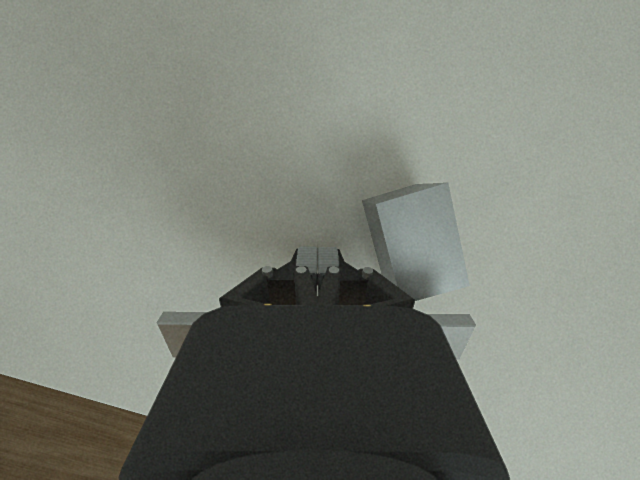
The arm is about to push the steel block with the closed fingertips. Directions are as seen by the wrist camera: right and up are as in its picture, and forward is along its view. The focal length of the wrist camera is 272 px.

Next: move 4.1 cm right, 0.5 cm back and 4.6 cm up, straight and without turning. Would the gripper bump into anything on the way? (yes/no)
yes

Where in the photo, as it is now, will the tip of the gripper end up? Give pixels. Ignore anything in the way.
(397, 173)

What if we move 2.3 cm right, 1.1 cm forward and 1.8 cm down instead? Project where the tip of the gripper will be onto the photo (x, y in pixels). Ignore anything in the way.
(358, 293)

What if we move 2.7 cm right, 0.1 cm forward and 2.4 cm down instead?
(367, 307)
